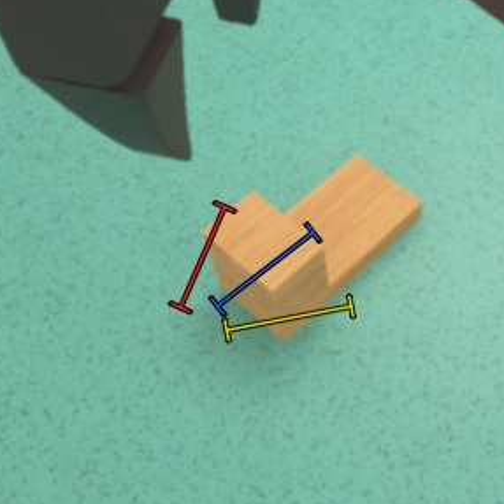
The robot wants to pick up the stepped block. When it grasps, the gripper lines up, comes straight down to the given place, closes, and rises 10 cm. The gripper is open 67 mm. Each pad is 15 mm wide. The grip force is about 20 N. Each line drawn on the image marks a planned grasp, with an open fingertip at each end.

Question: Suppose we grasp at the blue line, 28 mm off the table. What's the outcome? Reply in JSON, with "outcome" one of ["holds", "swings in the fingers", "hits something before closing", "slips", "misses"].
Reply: {"outcome": "holds"}
